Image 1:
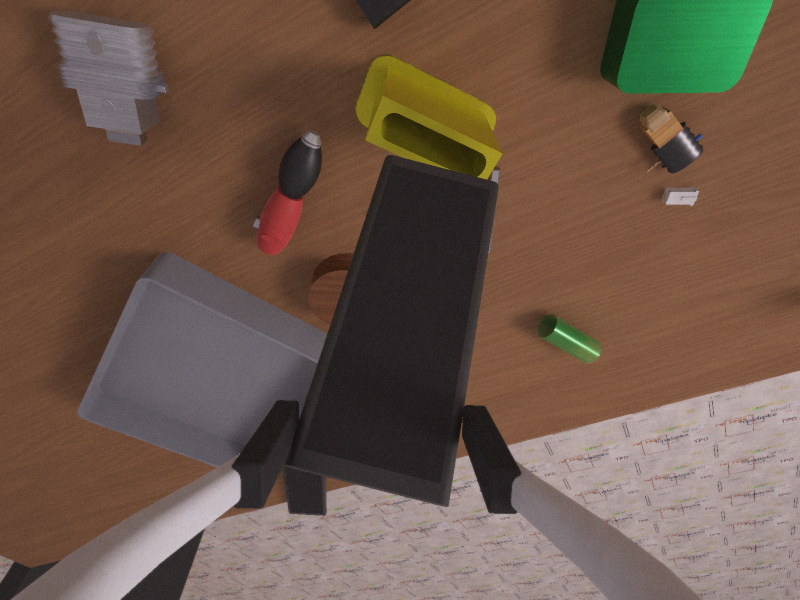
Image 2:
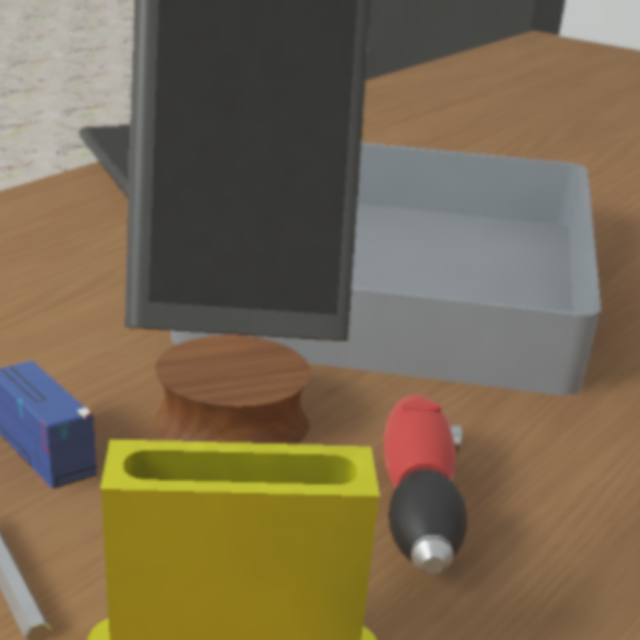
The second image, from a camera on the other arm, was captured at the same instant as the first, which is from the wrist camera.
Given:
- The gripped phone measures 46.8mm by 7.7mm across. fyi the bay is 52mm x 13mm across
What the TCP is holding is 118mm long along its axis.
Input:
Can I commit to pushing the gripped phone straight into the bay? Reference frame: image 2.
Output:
No. Swing the gripped phone's tail end 26 degrees nearer to the camera, pivoting on its tip. Roll it 14 degrees clockwise, as seen from its tail end. Then push it straight in.
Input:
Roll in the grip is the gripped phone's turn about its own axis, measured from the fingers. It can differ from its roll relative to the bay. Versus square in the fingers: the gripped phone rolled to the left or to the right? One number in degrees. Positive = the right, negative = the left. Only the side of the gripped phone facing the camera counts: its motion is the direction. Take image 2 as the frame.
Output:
-5
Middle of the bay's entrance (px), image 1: (434, 147)
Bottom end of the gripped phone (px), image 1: (441, 174)
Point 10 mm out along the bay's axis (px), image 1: (435, 154)
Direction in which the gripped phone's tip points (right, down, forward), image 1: [0.22, -0.86, 0.46]
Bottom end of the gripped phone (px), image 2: (238, 334)
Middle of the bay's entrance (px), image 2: (240, 467)
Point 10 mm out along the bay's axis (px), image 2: (241, 427)
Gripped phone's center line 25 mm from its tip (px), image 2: (245, 206)
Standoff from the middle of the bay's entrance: 31.8 mm
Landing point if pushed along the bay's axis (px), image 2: (234, 468)
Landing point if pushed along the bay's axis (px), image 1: (437, 147)
